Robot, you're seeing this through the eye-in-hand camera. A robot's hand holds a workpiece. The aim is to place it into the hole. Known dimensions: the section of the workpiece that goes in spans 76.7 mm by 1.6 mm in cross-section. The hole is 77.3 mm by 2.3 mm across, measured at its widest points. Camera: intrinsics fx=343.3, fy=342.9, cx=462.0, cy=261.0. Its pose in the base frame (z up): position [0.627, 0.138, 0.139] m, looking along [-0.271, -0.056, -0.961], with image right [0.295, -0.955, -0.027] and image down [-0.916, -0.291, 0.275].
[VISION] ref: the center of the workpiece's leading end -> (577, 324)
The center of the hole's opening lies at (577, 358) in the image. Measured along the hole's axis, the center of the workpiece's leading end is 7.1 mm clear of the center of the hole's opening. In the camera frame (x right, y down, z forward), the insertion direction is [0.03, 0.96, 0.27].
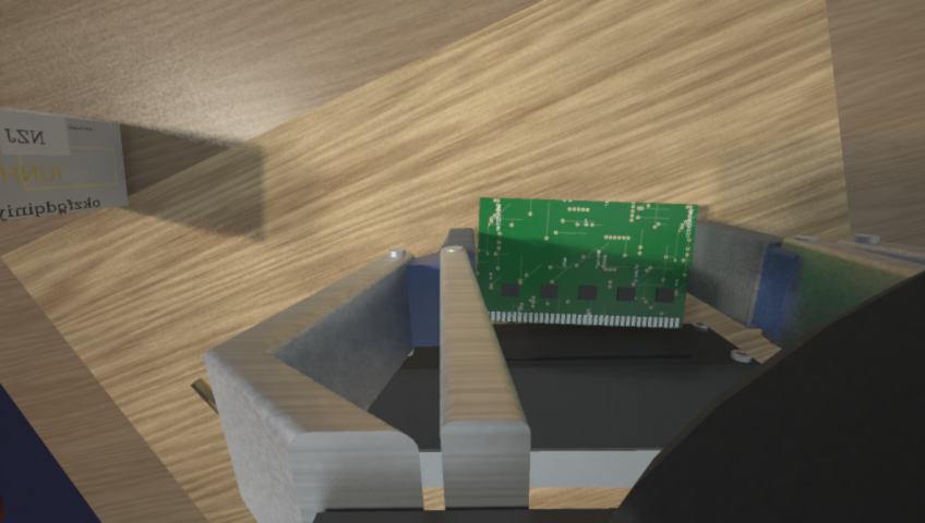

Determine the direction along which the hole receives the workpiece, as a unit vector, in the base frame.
[-0.94, -0.33, 0.00]

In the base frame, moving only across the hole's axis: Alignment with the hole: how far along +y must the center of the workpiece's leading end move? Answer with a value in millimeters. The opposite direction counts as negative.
2.7

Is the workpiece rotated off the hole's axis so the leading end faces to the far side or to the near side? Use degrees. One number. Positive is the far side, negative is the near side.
-8

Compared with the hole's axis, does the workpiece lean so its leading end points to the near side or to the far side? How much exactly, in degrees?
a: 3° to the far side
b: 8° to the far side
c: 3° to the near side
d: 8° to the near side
d

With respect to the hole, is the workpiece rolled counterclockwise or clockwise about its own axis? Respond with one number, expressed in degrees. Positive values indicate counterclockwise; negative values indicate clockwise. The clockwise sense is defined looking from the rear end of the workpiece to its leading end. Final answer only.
1

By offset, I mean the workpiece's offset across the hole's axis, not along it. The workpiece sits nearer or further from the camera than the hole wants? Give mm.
Further, 11.8 mm.

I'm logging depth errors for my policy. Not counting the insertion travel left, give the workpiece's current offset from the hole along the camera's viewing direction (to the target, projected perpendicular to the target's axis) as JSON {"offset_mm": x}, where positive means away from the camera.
{"offset_mm": 11.8}

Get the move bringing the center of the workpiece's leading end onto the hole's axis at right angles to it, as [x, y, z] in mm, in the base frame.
[-0.9, 2.7, 11.5]

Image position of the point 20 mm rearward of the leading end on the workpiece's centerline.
(581, 271)

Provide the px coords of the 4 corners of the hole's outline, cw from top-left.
(469, 357), (686, 354), (690, 358), (469, 361)

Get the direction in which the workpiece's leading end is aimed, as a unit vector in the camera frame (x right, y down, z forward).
[-0.03, 0.99, 0.16]

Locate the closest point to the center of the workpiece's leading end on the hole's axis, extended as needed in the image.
(578, 339)

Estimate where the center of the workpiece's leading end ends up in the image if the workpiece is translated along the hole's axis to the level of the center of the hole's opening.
(576, 341)

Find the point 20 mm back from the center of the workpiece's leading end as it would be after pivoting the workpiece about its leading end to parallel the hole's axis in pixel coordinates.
(580, 273)

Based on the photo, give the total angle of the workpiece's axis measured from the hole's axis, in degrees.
8
